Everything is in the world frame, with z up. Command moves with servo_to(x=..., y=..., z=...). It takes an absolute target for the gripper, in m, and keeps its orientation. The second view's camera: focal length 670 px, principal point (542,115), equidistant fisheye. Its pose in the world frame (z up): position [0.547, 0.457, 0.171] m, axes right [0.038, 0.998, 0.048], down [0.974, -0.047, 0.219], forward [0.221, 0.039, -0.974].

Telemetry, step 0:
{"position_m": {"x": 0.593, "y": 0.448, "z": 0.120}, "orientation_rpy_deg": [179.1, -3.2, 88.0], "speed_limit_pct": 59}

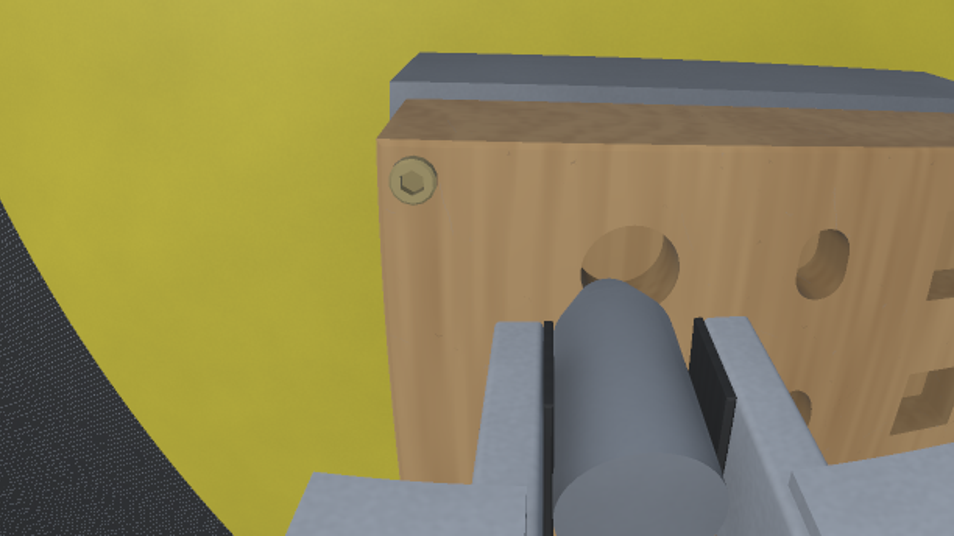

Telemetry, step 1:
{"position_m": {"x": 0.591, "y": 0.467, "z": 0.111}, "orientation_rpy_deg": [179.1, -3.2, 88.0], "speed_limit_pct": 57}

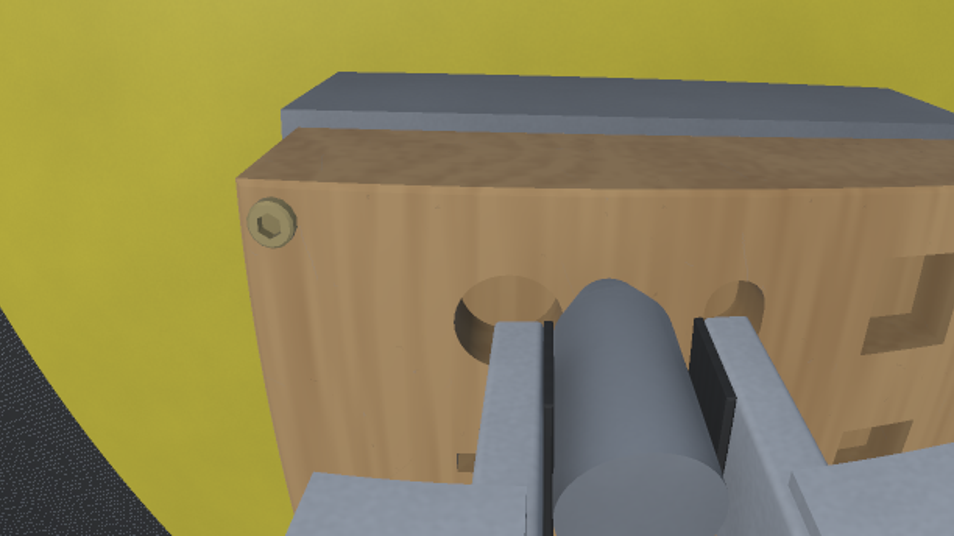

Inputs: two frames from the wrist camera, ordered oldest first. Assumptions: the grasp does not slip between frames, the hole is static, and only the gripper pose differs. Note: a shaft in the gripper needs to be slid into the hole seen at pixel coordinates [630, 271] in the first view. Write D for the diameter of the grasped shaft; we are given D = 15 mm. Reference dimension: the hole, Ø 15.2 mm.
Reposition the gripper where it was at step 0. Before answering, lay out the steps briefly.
Now at {"x": 0.591, "y": 0.467, "z": 0.111}
Move by {"x": 0.002, "y": -0.019, "z": 0.009}
x: 0.591 + 0.002 = 0.593
y: 0.467 - 0.019 = 0.448
z: 0.111 + 0.009 = 0.120
Answer: servo_to(x=0.593, y=0.448, z=0.120)

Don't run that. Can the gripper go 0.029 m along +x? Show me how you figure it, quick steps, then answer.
Now at {"x": 0.591, "y": 0.467, "z": 0.111}
Move by {"x": 0.029, "y": 0.000, "z": 0.000}
x: 0.591 + 0.029 = 0.620
y: 0.467 + 0.000 = 0.467
z: 0.111 + 0.000 = 0.111
Answer: servo_to(x=0.620, y=0.467, z=0.111)
